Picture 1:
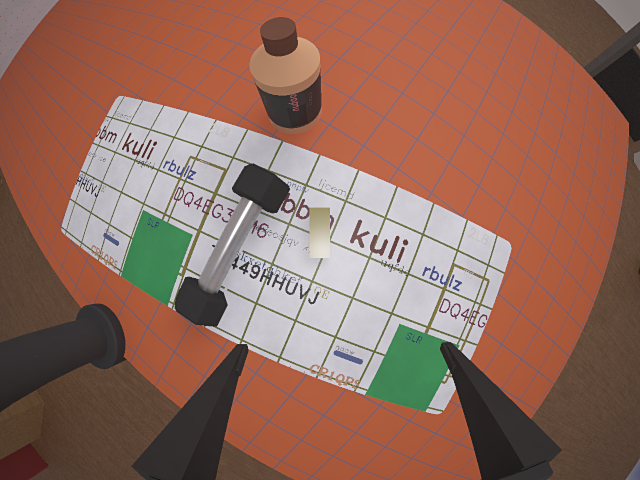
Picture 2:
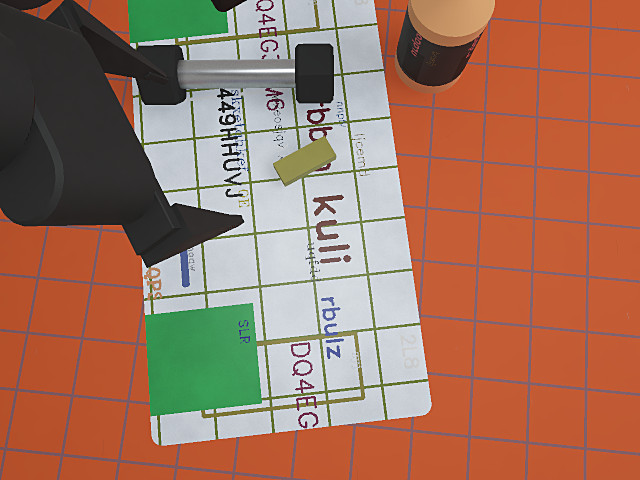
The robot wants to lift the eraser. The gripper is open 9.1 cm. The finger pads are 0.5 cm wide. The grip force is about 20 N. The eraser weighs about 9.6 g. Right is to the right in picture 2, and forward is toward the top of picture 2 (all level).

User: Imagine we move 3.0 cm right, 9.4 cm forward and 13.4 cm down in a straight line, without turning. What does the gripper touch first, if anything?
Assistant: Nothing
